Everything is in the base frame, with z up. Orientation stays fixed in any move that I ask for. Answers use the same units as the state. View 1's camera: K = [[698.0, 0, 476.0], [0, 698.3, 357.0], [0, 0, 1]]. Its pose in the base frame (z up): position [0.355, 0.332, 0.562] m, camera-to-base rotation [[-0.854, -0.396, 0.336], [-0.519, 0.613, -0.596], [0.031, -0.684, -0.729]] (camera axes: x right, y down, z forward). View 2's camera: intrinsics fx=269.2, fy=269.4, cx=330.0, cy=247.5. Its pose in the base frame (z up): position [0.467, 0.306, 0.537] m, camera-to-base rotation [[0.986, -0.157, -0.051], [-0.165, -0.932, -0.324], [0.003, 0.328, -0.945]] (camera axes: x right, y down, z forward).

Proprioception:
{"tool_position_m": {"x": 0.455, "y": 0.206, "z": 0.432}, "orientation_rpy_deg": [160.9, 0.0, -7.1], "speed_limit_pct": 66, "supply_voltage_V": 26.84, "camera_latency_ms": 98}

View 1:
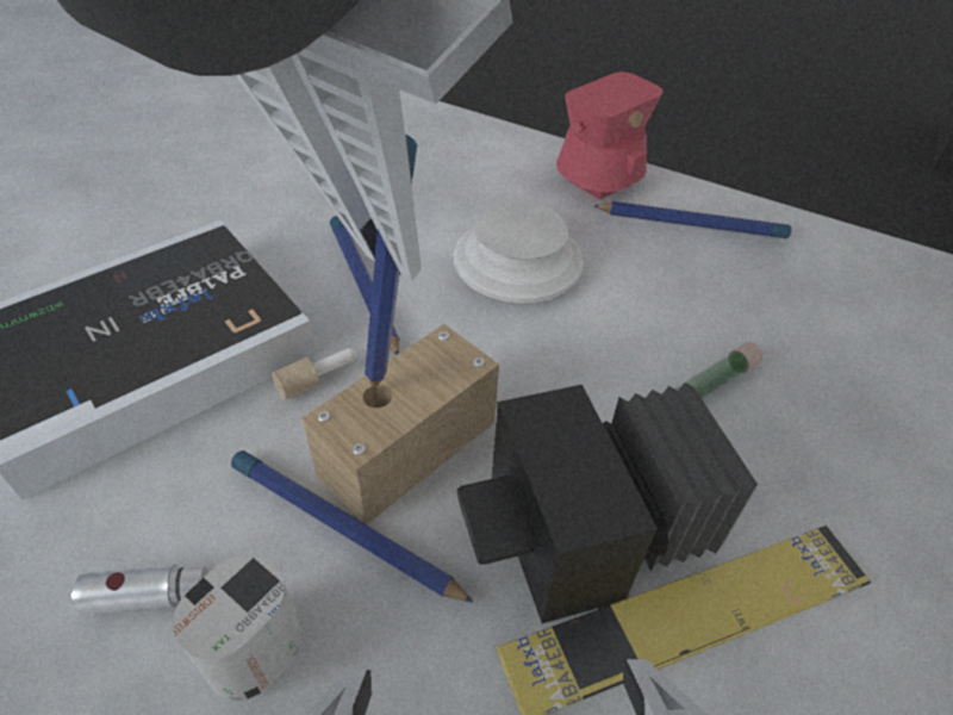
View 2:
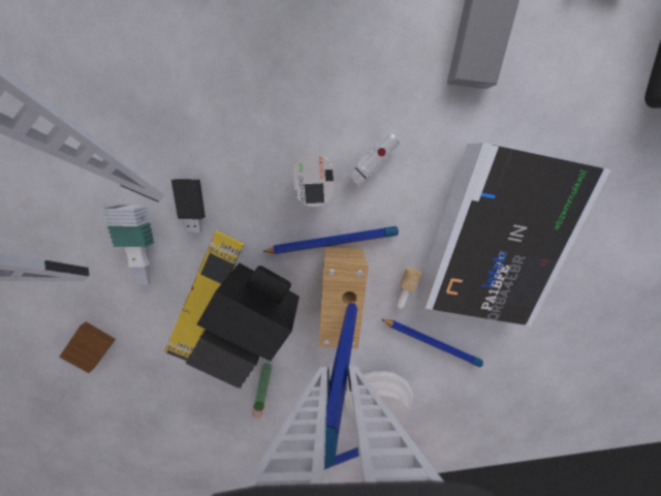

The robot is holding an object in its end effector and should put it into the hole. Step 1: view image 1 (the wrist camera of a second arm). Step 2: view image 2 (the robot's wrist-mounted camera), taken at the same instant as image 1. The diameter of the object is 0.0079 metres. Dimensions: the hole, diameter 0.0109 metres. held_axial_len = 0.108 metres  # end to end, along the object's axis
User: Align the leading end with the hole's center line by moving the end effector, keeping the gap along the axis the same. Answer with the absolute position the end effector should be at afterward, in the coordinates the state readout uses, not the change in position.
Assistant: {"x": 0.452, "y": 0.208, "z": 0.432}

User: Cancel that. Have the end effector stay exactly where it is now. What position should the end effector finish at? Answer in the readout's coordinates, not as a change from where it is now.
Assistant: {"x": 0.455, "y": 0.206, "z": 0.432}
